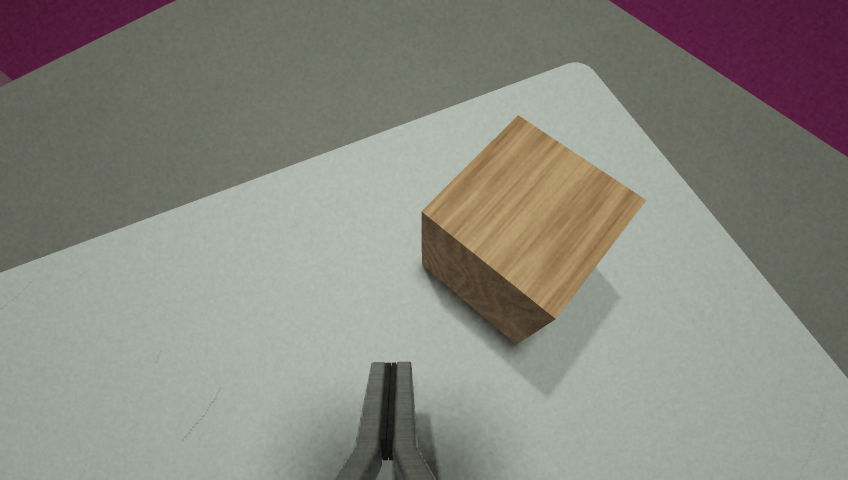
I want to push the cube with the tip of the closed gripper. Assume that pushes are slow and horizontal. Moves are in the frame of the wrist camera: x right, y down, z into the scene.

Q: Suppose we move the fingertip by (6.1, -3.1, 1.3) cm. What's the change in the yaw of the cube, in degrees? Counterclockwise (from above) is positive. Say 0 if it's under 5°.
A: 35

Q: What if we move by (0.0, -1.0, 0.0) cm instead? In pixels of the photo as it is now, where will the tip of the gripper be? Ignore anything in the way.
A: (391, 341)

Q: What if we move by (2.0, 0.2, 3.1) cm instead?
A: (446, 352)

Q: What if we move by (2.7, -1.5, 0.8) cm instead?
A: (469, 321)

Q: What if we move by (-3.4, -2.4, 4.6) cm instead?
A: (323, 285)

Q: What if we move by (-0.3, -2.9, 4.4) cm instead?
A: (393, 273)
